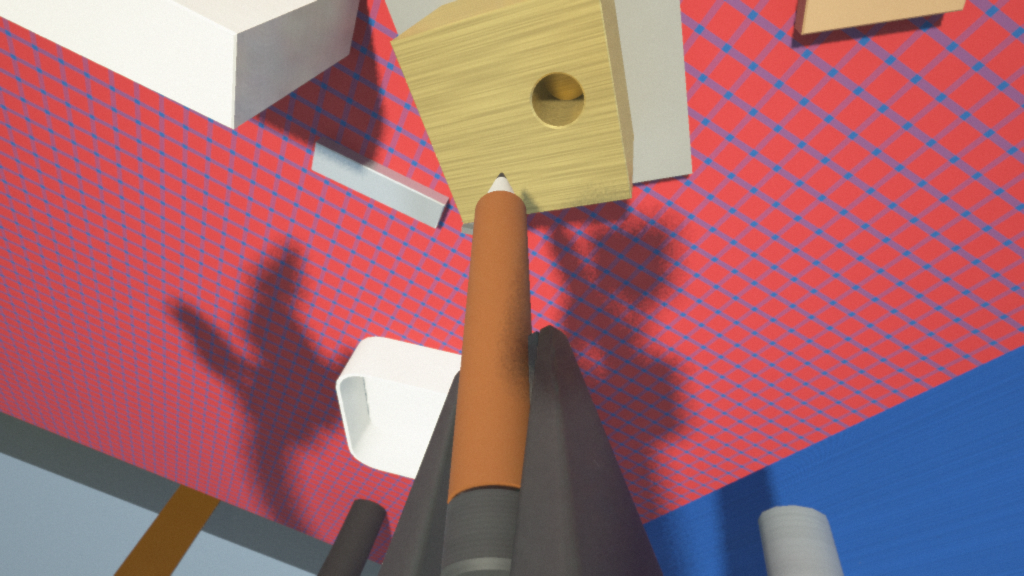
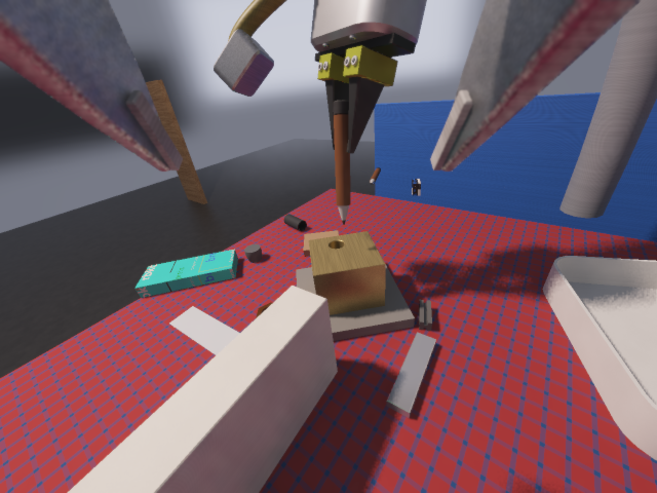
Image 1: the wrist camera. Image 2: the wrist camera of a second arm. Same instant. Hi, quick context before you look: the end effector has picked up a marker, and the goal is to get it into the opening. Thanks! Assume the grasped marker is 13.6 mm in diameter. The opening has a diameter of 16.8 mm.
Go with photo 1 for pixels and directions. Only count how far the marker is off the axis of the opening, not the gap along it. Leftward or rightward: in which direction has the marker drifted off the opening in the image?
Leftward

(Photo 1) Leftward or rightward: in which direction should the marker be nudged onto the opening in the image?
Rightward

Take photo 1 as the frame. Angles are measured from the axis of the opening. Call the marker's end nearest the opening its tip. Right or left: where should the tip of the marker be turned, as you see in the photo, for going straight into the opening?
right

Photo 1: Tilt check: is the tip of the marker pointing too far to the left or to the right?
left

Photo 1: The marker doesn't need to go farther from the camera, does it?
No, it doesn't.

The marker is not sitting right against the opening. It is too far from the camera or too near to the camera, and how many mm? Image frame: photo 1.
Too far from the camera, by 15 mm.

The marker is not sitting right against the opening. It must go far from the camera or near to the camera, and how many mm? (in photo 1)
Near to the camera, by 15 mm.
